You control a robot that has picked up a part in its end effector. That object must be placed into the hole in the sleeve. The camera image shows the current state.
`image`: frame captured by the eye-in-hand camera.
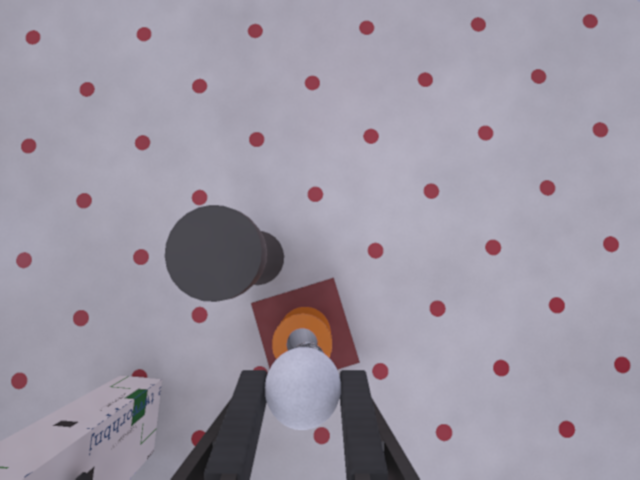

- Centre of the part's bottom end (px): (307, 359)
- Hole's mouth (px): (302, 344)
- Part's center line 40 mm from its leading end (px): (300, 402)
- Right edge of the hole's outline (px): (317, 344)
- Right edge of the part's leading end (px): (325, 359)
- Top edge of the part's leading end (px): (308, 342)
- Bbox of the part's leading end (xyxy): [290, 342, 325, 376]
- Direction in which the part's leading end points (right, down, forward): [0.02, 0.07, 1.00]
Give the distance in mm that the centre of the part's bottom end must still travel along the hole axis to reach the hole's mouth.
Can't tell exactly from nearly end-on: roughly 22 to 40 mm. A look from the side would help.
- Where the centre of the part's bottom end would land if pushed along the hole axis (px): (310, 342)
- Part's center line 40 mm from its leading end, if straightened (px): (301, 401)
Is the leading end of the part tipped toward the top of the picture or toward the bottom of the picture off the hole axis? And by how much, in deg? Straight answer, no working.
0 degrees
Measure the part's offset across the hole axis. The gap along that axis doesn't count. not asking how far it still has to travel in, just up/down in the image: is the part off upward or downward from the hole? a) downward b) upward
b
